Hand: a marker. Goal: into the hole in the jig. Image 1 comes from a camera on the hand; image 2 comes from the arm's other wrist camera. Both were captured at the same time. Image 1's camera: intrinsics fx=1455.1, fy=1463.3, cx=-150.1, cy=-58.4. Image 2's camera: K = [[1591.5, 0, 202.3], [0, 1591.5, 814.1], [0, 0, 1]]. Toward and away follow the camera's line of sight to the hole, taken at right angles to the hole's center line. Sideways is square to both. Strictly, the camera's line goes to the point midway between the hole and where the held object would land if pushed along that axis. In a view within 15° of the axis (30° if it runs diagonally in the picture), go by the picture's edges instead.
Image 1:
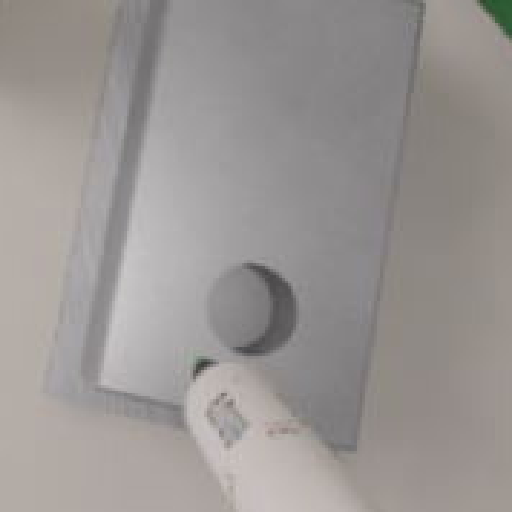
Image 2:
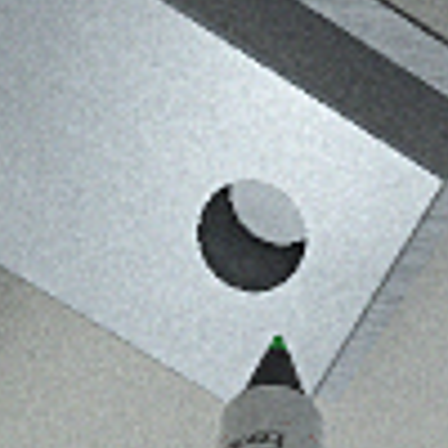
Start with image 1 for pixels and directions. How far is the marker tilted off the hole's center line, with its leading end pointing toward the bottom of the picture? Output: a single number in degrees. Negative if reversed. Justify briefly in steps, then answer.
Leading end at (198, 360)
50 mm back along its center line: (261, 449)
If it were straight, that would be at (255, 387)
The difference has a component of 62.8 px toward the bottom of the picture
At about 7.71 px/mm, that's 62.8 / 7.71 = 8.1 mm
Its back end leans asin(8.1 / 50) = 9° that way, so its leading end points toward the top of the picture
=> -9
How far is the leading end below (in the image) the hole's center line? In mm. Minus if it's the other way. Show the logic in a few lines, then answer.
Leading end at (198, 360), hole at (252, 309)
Gap along the axis ≈ 5.4 mm
Pushed straight in, it lands at (193, 358)
Its miss has a component of 48.7 px toward the bottom of the picture
Scale that way ≈ 5.97 px/mm
Offset = 48.7 / 5.97 = 8.2 mm
=> 8.2
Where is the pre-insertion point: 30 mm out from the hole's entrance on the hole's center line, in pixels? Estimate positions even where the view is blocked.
(289, 317)
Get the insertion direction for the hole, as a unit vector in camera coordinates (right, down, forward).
[0.08, 0.20, 0.98]
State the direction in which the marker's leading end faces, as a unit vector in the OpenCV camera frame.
[0.07, 0.04, 1.00]
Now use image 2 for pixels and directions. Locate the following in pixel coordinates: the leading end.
(278, 339)
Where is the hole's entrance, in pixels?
(251, 237)
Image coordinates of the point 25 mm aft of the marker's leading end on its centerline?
(272, 418)
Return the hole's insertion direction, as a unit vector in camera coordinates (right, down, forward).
[0.23, -0.60, 0.77]
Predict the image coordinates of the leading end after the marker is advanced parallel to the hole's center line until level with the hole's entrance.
(285, 325)
